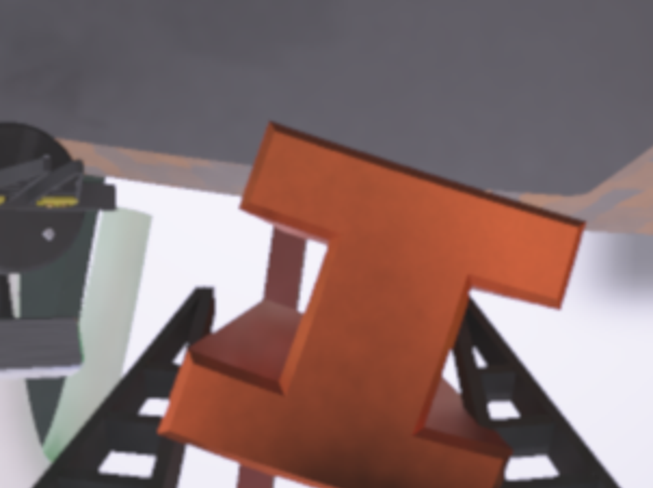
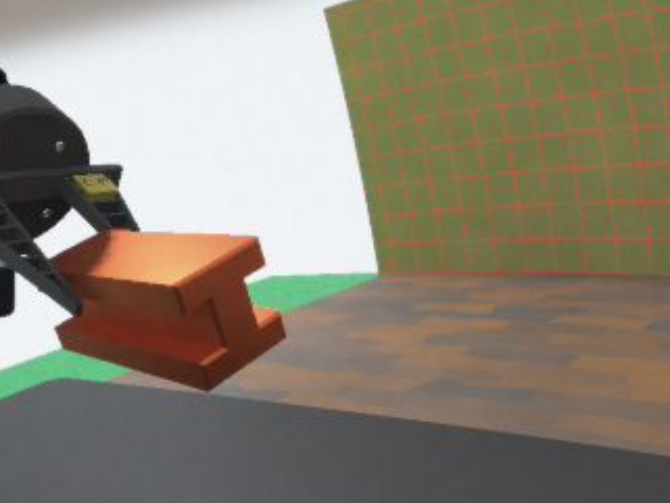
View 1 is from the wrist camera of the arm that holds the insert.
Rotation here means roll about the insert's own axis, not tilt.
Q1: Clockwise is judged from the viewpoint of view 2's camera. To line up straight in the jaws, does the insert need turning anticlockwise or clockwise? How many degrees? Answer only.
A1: clockwise, 18.2°

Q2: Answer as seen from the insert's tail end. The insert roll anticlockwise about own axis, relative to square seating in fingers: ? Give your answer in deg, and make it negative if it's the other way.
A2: -18.2

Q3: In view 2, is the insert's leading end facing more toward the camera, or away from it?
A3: toward
